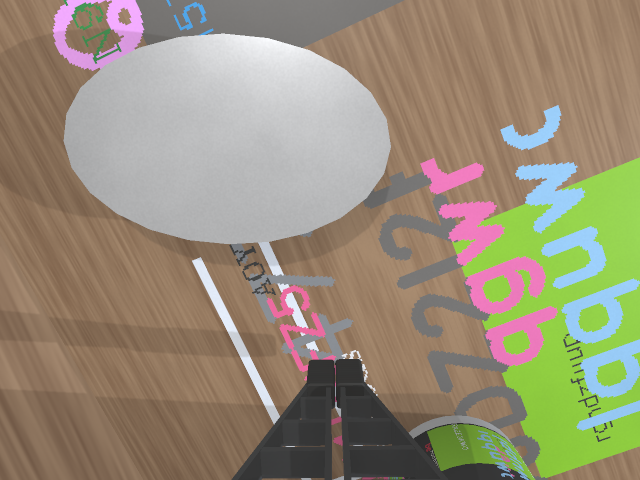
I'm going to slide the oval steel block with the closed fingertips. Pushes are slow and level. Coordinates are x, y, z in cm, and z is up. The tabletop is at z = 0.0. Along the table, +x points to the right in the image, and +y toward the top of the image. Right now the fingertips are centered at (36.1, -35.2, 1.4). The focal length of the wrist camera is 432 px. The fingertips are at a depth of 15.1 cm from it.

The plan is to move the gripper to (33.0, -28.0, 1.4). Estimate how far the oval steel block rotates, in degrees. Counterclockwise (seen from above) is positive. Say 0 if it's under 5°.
0
